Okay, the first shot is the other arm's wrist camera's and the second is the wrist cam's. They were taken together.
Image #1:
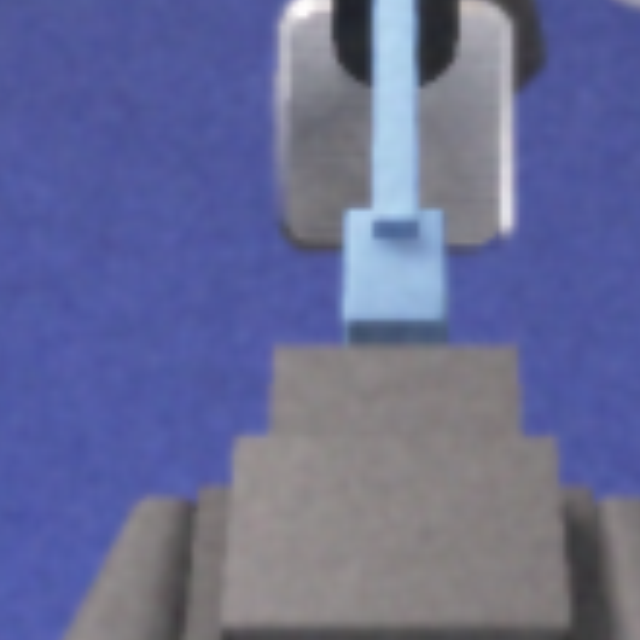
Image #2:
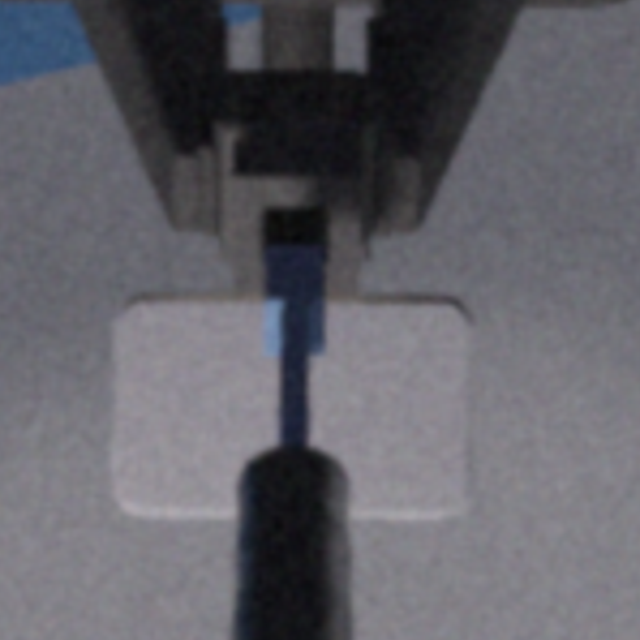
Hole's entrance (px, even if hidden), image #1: (395, 444)
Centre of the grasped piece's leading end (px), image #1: (395, 361)
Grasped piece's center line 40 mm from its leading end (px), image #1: (395, 6)
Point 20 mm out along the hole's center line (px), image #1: (395, 233)
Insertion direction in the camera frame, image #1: [0.00, 0.45, -0.89]
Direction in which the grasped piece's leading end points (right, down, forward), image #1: [0.00, 0.45, -0.89]
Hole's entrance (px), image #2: (295, 236)
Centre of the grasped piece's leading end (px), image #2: (295, 272)
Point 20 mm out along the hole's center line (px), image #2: (294, 339)
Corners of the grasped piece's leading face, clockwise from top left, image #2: (265, 245), (325, 245), (325, 299), (265, 298)
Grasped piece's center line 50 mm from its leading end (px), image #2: (292, 592)
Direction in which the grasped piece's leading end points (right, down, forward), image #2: [-0.01, -0.45, 0.89]
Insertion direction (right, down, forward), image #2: [-0.01, -0.45, 0.89]
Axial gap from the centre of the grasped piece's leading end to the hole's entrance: 7.3 mm
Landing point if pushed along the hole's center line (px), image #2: (295, 236)
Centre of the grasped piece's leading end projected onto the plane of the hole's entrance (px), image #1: (395, 444)

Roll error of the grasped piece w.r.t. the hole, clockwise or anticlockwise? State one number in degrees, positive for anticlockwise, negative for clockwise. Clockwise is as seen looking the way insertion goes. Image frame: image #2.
0.0
